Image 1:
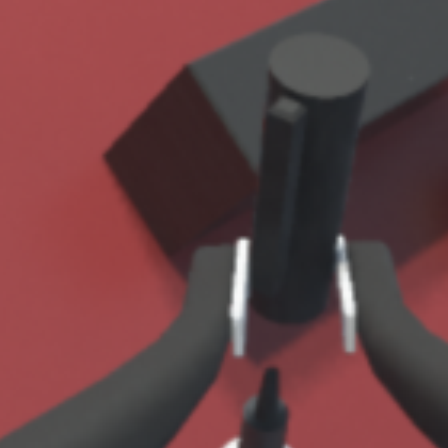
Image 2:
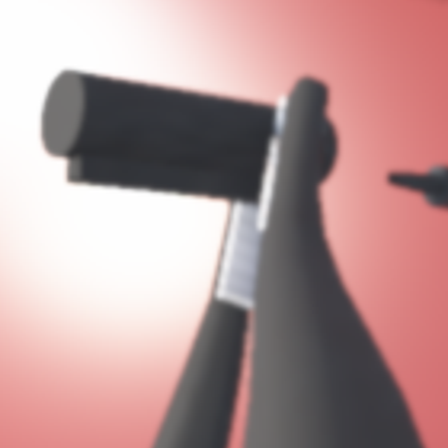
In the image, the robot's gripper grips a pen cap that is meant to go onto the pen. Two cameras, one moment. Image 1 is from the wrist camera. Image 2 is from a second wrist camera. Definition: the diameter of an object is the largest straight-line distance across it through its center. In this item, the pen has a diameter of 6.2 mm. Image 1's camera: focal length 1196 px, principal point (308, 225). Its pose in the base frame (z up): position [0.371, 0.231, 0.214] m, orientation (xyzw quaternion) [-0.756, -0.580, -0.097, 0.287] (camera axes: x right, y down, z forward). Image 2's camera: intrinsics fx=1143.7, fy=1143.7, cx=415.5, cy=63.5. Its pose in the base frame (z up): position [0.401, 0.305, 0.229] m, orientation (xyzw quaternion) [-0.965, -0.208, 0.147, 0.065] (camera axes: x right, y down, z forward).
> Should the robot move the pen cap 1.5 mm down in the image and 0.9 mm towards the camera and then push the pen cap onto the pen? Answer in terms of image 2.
Yes. It's already straight, so go ahead.
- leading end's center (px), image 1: (287, 294)
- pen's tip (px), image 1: (272, 371)
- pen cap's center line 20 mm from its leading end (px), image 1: (305, 161)
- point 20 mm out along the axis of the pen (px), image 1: (290, 251)
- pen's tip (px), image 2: (391, 177)
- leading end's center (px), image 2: (315, 151)
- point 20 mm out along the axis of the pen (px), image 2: (257, 154)
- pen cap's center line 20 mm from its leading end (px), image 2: (166, 128)
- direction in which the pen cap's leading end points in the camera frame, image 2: [0.72, 0.17, 0.67]
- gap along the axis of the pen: 11.5 mm
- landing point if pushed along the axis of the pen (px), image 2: (388, 164)
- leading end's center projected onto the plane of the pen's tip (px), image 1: (277, 360)
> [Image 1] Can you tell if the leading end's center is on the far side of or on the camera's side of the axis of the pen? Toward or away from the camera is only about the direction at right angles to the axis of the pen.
far side
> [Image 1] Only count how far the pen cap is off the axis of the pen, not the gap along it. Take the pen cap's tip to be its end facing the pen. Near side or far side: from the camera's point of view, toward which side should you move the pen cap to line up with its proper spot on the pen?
Near side
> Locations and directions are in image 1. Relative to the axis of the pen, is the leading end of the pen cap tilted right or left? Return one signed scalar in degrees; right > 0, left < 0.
0
